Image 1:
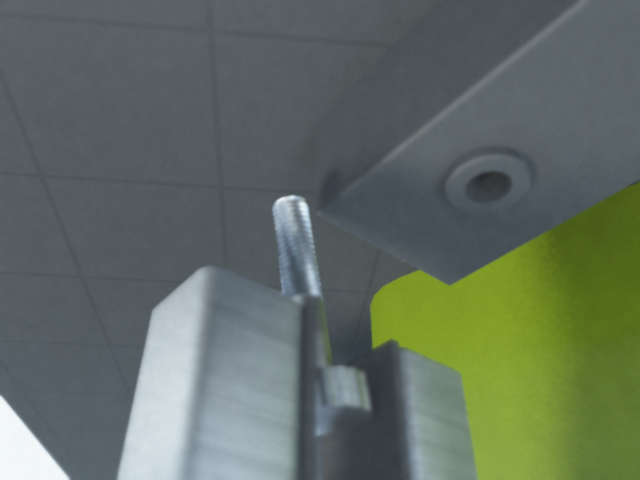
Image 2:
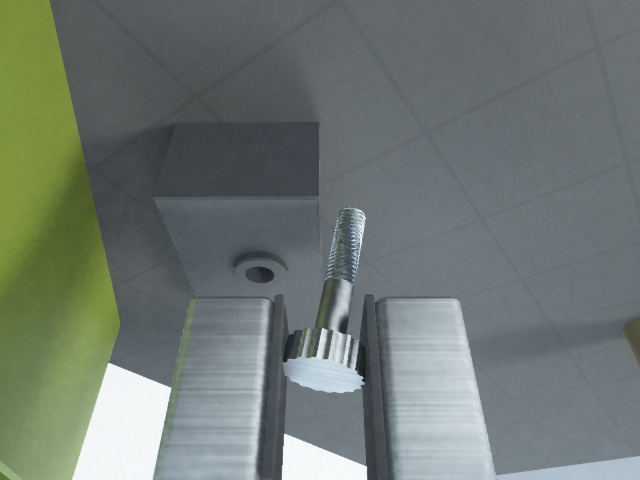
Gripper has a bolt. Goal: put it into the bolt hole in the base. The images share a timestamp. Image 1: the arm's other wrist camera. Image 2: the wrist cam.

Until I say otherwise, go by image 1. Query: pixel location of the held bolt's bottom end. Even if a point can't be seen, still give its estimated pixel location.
(290, 205)

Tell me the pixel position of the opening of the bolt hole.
(488, 187)

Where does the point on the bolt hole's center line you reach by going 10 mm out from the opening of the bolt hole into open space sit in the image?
(502, 245)

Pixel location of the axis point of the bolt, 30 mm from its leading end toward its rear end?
(319, 420)

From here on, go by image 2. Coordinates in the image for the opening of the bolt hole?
(259, 275)

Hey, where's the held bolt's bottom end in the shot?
(352, 215)

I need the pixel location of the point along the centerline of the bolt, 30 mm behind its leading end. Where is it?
(322, 374)

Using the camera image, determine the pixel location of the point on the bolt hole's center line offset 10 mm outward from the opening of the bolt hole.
(255, 316)

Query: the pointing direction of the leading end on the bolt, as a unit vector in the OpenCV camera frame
[0.18, -0.77, 0.61]

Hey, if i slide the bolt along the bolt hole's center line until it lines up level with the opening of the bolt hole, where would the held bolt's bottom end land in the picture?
(351, 213)

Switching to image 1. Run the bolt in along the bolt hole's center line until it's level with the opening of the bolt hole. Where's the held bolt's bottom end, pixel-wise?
(290, 202)

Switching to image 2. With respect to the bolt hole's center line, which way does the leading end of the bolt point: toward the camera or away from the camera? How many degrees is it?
toward, 1°

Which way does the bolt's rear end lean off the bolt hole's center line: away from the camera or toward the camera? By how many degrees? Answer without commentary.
away, 1°

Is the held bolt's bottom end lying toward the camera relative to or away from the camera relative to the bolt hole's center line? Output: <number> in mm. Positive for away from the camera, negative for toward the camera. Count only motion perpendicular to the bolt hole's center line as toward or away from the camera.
-20.8

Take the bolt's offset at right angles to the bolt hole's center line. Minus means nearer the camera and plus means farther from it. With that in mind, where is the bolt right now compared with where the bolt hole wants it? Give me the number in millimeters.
-20.8 mm

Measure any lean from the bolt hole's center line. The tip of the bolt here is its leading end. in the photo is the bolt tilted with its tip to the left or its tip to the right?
right

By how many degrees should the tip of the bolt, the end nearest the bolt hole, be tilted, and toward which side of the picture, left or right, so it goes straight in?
10° to the left
